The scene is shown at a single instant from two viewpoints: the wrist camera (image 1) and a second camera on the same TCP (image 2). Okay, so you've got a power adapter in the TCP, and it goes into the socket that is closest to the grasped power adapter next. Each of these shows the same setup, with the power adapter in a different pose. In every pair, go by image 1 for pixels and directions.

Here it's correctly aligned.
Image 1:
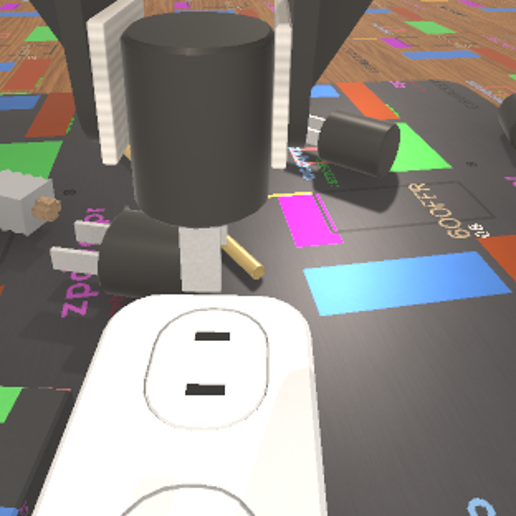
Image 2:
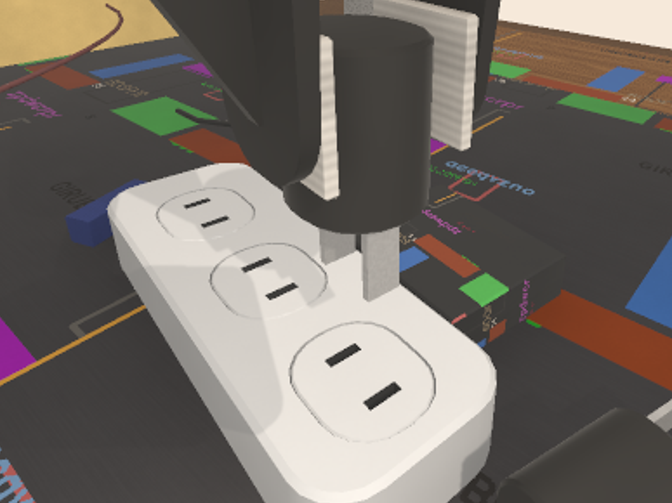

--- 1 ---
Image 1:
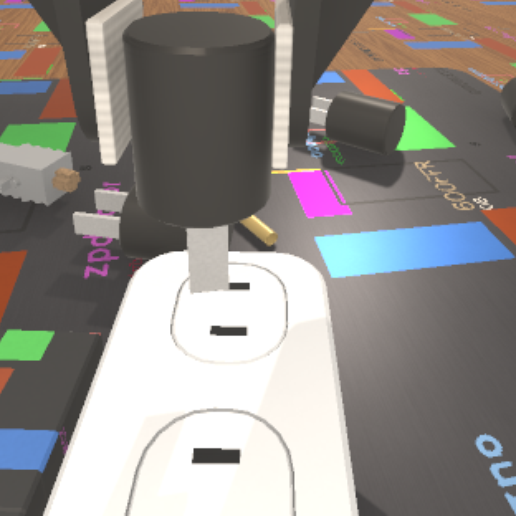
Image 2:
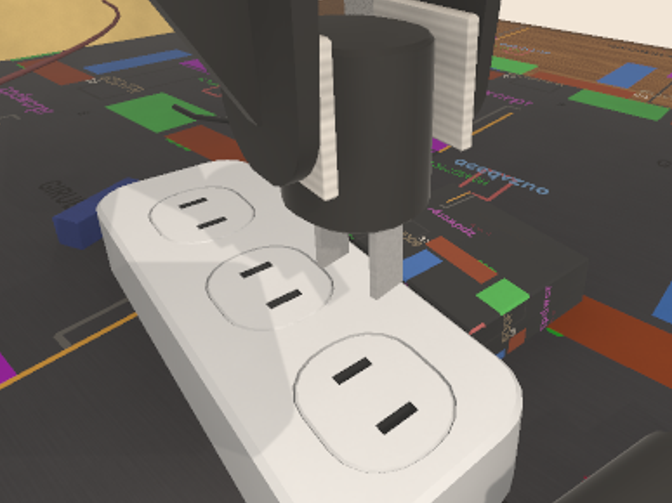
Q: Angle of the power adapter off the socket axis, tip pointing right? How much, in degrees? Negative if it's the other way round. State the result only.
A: 0
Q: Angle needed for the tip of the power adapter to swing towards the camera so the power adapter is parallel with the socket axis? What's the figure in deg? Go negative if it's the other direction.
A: 0
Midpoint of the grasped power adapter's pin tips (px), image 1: [206, 265]
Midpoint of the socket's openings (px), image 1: [231, 307]

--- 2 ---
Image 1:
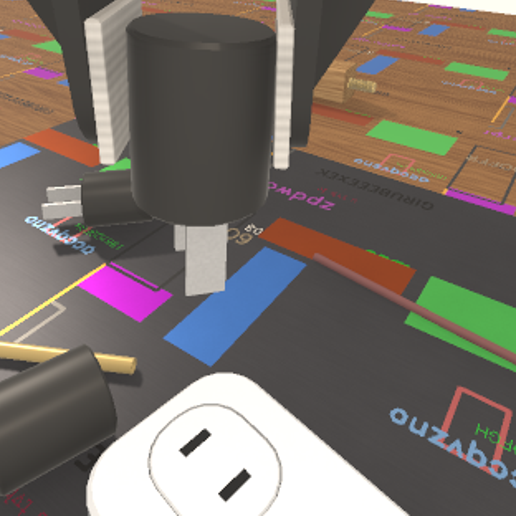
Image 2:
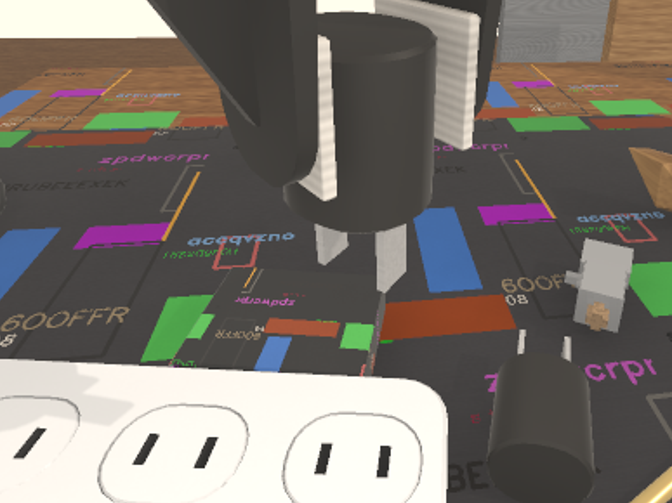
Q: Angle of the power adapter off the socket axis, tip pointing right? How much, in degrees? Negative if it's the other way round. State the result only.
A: -3
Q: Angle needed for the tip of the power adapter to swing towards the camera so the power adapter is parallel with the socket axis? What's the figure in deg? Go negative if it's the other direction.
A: -2
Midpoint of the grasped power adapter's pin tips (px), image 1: [198, 268]
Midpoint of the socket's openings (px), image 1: [214, 462]
